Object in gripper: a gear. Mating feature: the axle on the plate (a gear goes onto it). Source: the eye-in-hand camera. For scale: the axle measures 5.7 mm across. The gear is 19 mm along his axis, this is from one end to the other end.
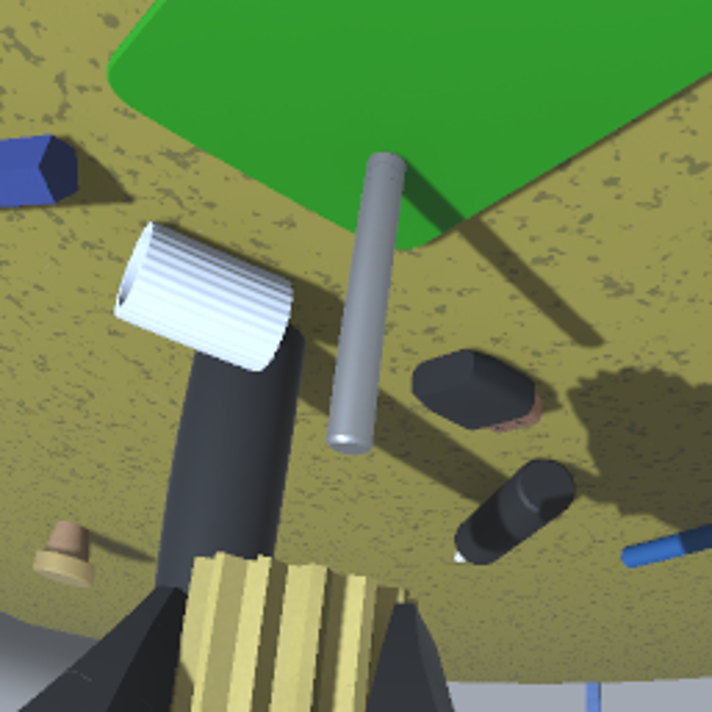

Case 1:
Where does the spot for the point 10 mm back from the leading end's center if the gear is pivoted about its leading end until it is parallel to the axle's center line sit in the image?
x=297, y=668
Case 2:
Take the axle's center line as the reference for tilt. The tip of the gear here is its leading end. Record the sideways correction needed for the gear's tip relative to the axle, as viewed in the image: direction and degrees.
Left, 1.6°
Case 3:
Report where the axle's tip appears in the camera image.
x=348, y=448
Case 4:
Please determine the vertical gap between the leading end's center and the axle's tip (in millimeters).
17.8 mm
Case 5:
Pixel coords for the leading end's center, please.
x=305, y=586
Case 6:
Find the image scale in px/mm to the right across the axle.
8.3
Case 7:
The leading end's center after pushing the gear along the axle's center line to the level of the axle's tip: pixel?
x=321, y=446
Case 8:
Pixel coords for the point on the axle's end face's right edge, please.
x=367, y=451
